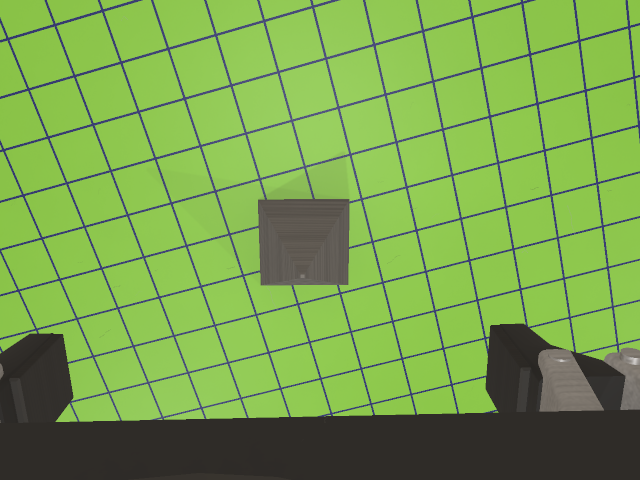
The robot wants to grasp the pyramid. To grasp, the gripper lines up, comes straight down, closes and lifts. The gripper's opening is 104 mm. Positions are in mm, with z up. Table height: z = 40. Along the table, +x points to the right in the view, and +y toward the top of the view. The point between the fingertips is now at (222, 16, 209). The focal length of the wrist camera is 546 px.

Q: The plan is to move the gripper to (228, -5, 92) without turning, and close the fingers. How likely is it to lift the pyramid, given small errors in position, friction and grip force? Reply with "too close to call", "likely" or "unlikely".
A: too close to call

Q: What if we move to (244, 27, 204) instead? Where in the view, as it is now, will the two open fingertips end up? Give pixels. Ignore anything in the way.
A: (159, 318) and (572, 310)

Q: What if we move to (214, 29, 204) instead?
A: (40, 309) and (456, 301)

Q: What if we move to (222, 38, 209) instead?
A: (57, 282) and (495, 273)

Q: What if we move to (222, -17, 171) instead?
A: (131, 397) and (443, 390)

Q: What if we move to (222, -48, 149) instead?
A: (157, 435) and (425, 429)

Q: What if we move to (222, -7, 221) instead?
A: (60, 477) and (493, 467)

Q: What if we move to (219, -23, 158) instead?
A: (136, 391) and (426, 385)
